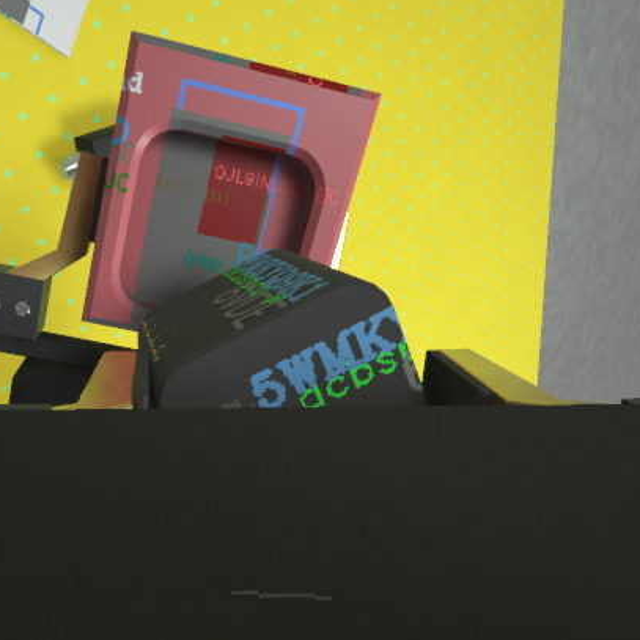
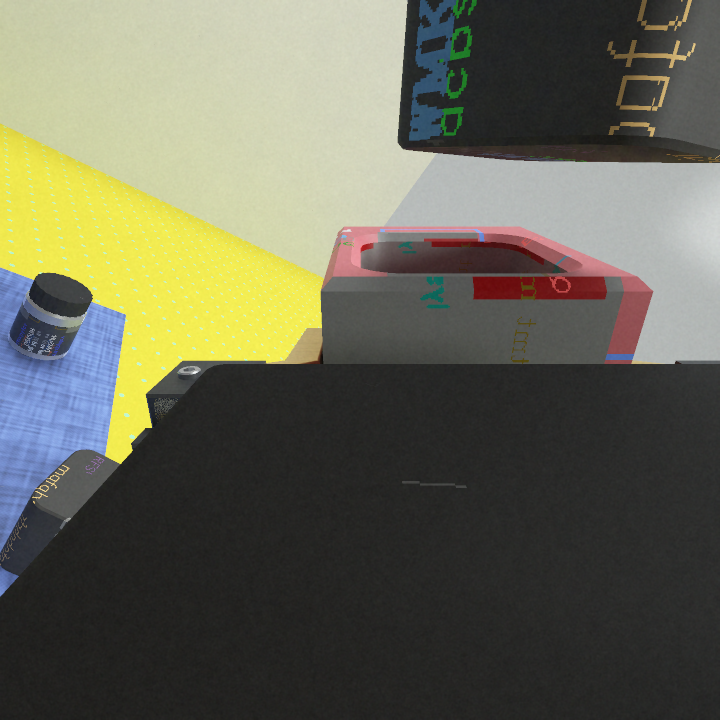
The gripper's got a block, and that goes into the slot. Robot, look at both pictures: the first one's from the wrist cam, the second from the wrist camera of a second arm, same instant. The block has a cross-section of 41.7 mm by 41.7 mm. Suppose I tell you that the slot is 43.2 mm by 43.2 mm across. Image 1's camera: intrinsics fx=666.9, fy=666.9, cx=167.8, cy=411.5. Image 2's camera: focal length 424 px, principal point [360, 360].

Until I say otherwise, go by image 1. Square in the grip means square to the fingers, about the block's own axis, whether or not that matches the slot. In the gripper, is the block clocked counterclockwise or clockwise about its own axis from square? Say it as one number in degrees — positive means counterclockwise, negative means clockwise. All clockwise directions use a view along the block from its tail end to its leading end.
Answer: 26

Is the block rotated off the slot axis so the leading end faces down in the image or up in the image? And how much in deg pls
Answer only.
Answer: Down, 1°

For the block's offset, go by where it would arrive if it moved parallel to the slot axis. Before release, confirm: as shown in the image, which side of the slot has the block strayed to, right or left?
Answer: Right

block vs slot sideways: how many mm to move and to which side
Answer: 5.0 mm, left

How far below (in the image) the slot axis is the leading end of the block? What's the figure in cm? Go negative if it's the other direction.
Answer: 2.61

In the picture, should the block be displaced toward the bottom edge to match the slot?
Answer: No

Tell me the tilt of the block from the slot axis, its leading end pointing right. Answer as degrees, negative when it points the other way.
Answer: -3

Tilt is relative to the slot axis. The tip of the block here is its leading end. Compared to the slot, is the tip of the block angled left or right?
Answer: Left.
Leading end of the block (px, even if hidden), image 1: [246, 360]
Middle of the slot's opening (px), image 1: [216, 235]
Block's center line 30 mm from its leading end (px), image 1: [280, 402]
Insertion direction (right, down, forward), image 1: [-0.06, -0.35, 0.93]
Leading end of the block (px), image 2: [556, 155]
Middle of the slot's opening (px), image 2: [452, 249]
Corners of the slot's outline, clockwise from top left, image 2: [360, 234], [513, 234], [588, 271], [360, 271]
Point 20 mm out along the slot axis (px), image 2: [460, 154]
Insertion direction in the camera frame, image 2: [0.00, 0.90, 0.43]
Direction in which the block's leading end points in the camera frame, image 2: [-0.05, 0.91, 0.40]
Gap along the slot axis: 1.97 cm
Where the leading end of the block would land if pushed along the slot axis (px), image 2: [534, 274]
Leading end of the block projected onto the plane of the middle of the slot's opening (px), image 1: [233, 339]

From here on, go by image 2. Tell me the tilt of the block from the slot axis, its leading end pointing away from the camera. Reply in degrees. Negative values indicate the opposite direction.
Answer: -2

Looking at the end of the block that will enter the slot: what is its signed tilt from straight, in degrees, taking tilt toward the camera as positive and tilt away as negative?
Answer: 2°
